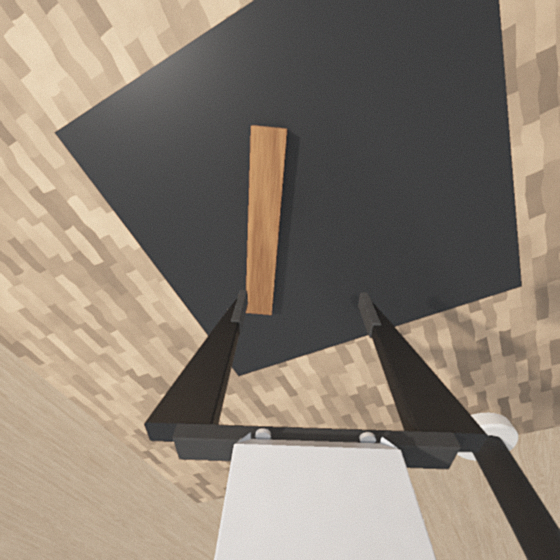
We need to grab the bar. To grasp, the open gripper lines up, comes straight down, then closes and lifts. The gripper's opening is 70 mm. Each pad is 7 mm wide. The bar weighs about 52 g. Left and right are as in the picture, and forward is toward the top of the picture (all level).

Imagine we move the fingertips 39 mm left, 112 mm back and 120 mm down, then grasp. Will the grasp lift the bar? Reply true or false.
false

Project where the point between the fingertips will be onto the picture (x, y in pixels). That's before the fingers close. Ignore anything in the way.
(262, 320)

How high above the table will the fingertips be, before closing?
9 mm

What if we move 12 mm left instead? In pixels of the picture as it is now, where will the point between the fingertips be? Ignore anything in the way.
(283, 297)

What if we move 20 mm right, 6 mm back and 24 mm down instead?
(329, 287)

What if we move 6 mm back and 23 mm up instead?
(304, 327)

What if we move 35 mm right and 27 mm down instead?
(350, 278)
